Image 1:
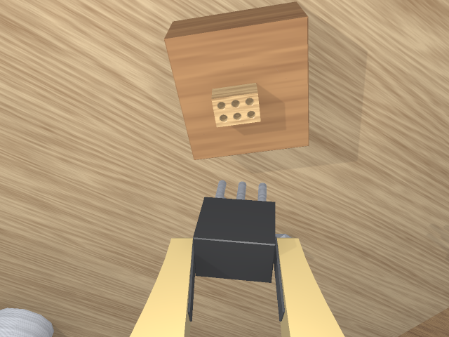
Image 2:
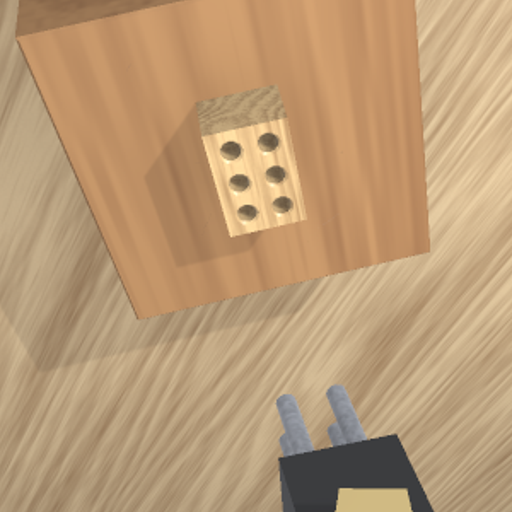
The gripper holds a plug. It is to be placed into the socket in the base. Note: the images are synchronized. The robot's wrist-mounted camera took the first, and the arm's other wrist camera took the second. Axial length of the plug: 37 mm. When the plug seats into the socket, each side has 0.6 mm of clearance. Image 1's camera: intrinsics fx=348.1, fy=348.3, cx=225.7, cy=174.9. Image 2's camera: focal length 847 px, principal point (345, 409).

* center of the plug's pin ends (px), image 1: (242, 192)
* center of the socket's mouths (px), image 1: (236, 110)
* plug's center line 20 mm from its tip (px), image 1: (237, 225)
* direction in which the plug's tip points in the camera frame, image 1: [0.11, -0.53, 0.84]
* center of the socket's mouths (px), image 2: (257, 180)
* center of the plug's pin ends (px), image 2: (312, 434)
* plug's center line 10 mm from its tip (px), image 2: (328, 477)
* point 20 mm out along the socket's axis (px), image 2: (270, 236)
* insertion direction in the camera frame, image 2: [-0.20, -0.74, 0.65]
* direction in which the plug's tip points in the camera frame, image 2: [-0.28, -0.64, 0.71]
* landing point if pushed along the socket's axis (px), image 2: (254, 183)
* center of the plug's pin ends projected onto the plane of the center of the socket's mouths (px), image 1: (237, 111)

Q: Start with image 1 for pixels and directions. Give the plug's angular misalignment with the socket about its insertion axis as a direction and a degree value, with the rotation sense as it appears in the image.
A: clockwise 8.5 deg

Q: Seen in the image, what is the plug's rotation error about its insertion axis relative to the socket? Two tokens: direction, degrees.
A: clockwise 8.5

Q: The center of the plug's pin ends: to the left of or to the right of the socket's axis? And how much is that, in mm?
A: right, 0.5 mm

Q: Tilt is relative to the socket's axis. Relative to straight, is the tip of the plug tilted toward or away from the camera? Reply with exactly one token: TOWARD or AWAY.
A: AWAY

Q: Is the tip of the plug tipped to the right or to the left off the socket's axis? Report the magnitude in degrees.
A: right, 6.2°
